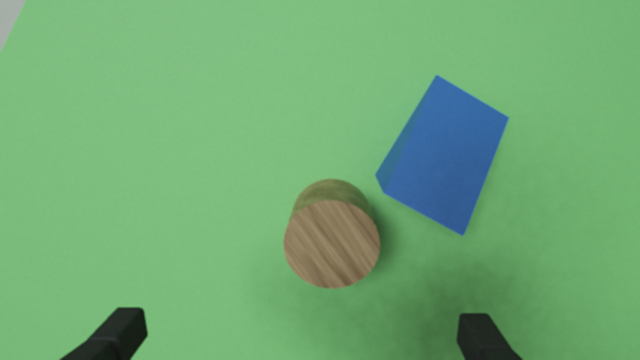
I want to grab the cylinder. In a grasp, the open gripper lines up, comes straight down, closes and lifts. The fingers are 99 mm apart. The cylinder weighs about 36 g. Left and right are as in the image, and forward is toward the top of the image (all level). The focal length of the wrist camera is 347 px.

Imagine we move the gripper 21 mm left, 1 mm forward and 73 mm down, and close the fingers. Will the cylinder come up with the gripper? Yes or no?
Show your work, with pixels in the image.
Open fingertips: [178, 227] and [366, 228]
Their height above the table: 19 mm
Way in: a finger hits the cylinder at [372, 234].
Answer: No

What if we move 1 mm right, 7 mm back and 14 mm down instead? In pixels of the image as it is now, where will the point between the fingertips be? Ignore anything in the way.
[305, 315]

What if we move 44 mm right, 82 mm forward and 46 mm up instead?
[611, 17]

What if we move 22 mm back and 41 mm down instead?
[308, 304]
